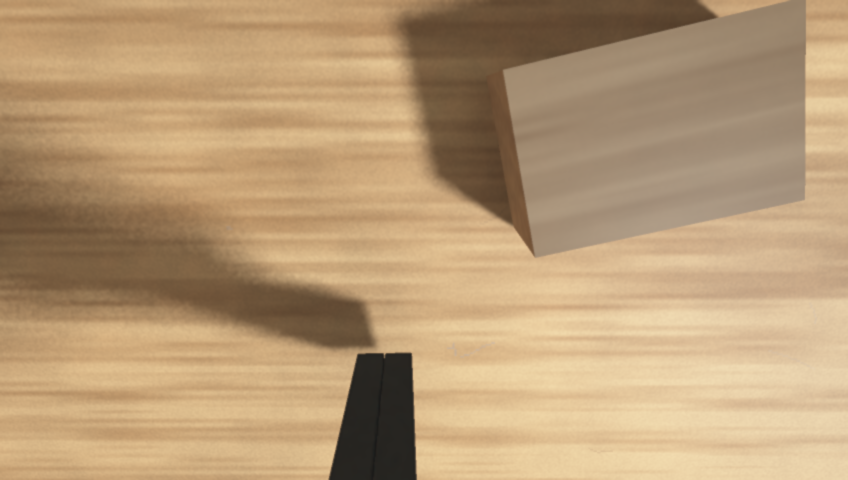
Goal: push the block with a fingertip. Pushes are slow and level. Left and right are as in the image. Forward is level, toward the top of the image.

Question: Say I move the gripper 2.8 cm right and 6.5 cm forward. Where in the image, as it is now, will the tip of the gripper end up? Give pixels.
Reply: (526, 76)

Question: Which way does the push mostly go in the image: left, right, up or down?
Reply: up

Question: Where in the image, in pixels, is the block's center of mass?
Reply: (632, 133)

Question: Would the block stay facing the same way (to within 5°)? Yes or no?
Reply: No

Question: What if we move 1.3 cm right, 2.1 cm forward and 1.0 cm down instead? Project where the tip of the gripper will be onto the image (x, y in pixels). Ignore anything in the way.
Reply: (443, 274)

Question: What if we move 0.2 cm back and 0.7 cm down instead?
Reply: (388, 363)
